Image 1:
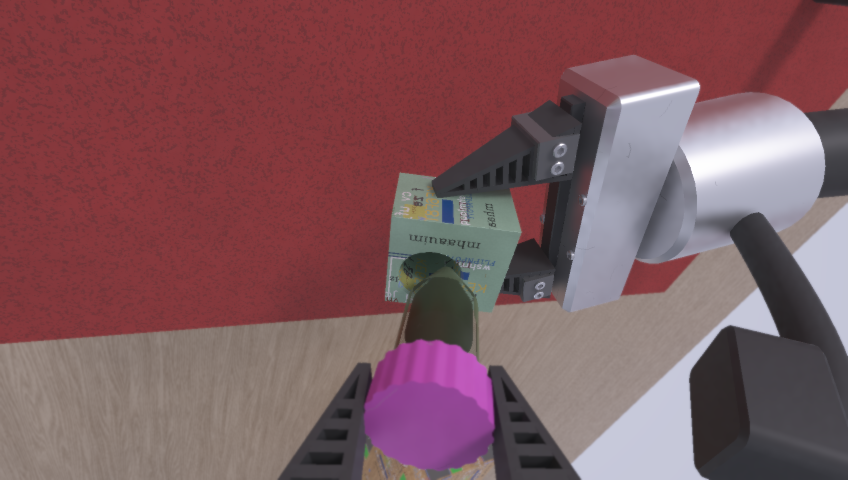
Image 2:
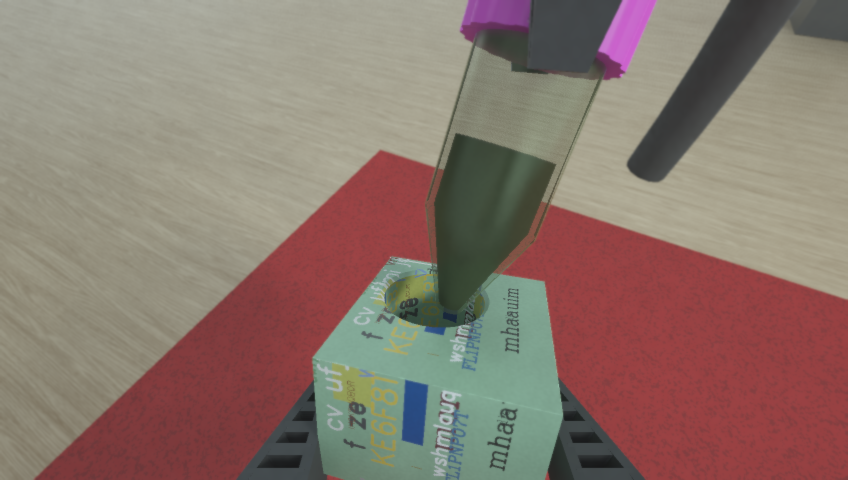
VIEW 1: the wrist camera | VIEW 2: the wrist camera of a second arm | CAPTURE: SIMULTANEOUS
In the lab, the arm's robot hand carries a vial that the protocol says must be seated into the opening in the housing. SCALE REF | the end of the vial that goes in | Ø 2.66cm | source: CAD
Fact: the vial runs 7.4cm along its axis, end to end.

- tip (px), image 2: (448, 306)
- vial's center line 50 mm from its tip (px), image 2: (520, 104)
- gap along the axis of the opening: 1.3 mm
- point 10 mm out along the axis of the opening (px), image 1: (428, 294)
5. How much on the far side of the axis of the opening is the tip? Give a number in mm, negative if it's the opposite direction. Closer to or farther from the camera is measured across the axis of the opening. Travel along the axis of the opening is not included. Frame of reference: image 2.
-7.3
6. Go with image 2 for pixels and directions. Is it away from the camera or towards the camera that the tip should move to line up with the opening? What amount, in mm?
away, 7.3 mm
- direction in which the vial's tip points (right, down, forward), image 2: [-0.28, 0.91, 0.32]
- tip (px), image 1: (446, 273)
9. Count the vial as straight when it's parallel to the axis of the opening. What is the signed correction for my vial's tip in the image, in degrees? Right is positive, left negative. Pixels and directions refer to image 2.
12°
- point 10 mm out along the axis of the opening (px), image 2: (437, 261)
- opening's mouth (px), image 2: (434, 294)
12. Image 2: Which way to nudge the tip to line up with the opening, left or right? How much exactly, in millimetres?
left, 3.9 mm
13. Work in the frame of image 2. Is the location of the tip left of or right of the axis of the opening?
right
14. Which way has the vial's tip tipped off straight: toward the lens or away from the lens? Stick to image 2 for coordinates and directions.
Toward the lens, by 4°.
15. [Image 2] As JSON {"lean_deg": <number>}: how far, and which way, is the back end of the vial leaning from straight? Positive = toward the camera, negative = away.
{"lean_deg": -4}
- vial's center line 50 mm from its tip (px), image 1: (435, 359)
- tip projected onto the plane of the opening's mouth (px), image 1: (446, 271)
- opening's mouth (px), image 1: (429, 277)
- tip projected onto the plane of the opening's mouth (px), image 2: (448, 310)
